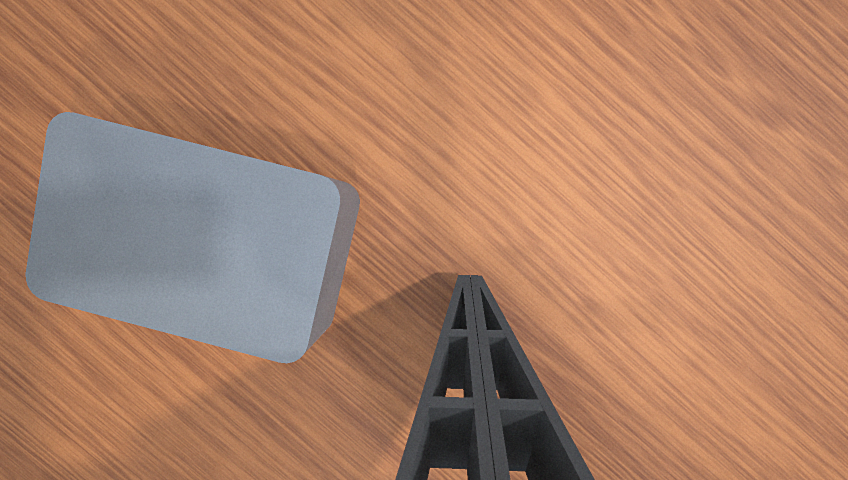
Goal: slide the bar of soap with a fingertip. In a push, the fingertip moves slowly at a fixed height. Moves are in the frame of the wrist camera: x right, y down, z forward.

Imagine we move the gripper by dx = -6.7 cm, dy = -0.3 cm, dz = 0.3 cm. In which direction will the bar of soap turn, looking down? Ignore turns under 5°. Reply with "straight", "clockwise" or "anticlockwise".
clockwise

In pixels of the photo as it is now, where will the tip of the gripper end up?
(267, 286)

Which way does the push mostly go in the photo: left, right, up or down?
left

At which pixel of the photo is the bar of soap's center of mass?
(206, 236)
